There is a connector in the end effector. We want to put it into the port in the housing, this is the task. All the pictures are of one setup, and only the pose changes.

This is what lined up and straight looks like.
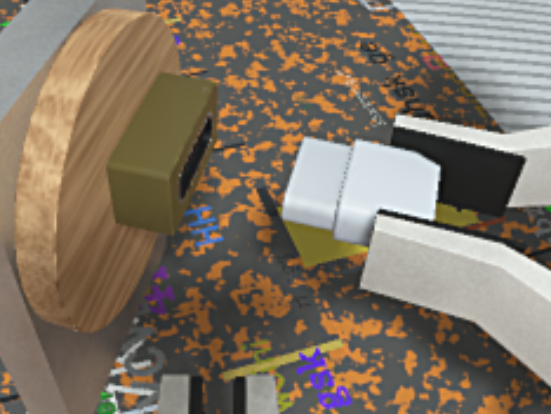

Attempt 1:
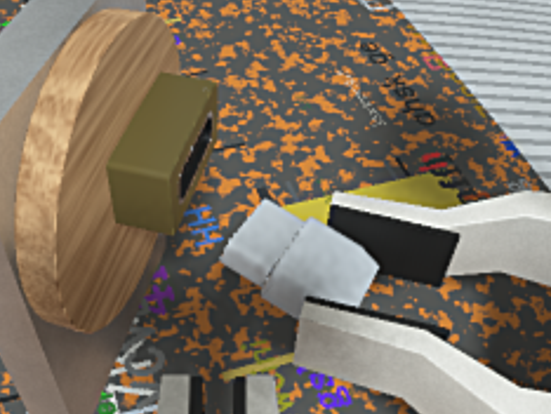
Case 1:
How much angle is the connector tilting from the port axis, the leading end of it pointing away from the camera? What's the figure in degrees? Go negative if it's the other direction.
0
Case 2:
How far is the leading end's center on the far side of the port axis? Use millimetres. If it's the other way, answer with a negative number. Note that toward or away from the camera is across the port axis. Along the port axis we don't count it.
5.0
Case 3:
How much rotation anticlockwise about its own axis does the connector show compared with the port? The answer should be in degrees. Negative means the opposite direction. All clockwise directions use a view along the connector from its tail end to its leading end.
-13
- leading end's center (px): (242, 228)
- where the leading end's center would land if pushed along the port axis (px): (188, 216)

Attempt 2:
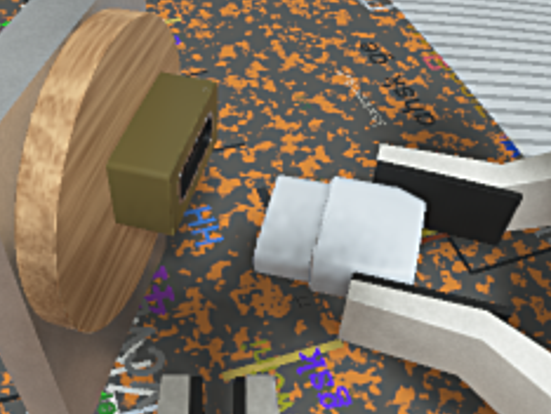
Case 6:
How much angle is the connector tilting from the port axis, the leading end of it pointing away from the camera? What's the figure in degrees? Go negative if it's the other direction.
2
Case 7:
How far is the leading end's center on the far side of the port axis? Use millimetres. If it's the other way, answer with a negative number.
-11.3
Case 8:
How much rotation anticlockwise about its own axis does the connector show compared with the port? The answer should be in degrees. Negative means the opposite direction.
6
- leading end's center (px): (267, 221)
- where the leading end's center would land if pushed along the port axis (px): (173, 201)

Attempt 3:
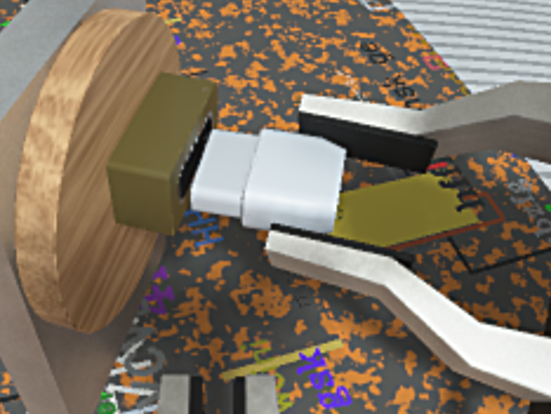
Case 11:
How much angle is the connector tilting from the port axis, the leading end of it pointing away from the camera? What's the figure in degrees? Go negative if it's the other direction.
-3
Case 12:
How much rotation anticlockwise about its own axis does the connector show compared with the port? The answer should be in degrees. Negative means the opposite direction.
0
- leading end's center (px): (202, 168)
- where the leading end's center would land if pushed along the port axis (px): (195, 166)

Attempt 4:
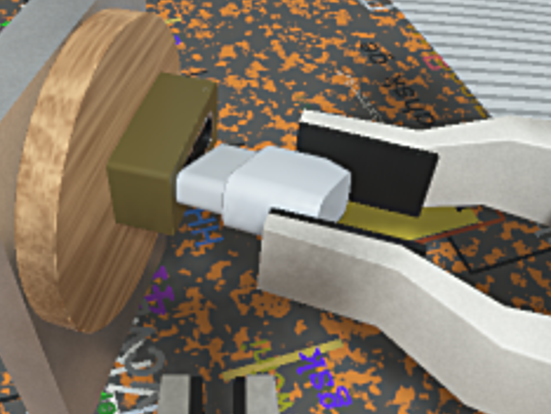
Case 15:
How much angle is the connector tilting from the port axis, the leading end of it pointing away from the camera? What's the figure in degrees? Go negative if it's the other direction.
12
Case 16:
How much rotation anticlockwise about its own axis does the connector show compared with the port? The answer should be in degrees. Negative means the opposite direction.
-20
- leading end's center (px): (201, 171)
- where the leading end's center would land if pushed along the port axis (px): (190, 169)
